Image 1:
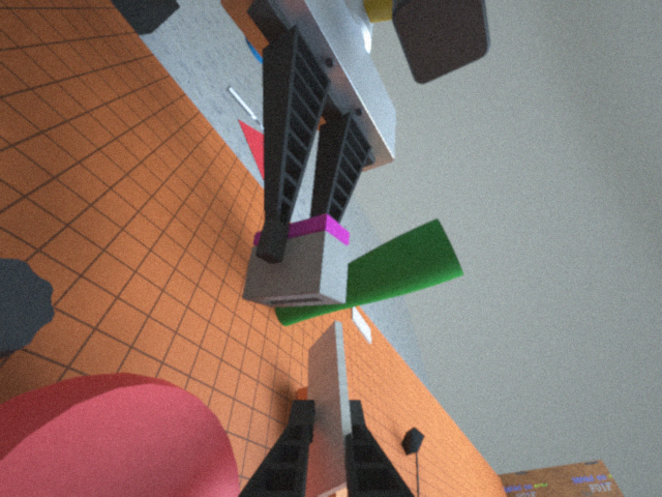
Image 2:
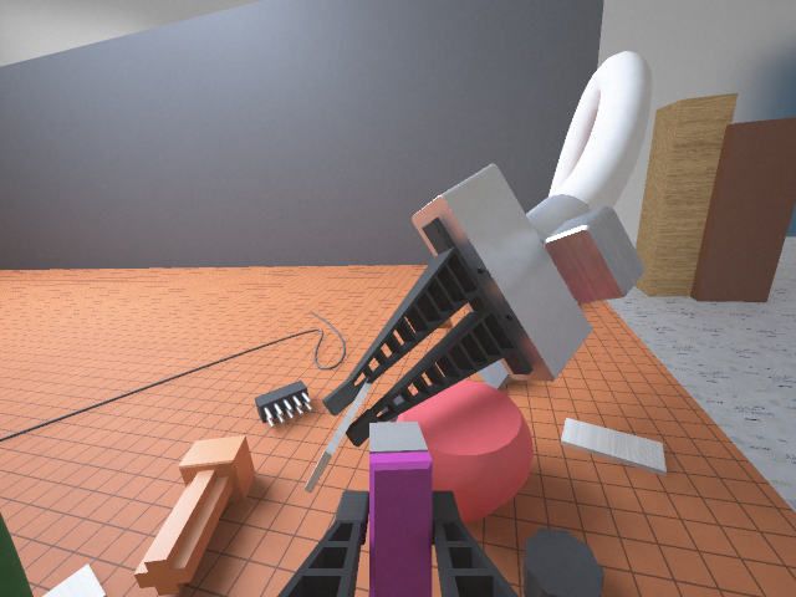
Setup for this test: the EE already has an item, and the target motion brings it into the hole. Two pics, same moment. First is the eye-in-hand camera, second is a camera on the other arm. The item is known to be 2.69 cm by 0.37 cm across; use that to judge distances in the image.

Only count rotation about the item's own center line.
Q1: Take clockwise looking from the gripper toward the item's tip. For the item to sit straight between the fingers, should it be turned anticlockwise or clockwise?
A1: Anticlockwise
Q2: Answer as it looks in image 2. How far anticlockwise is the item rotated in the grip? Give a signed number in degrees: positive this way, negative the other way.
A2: 29
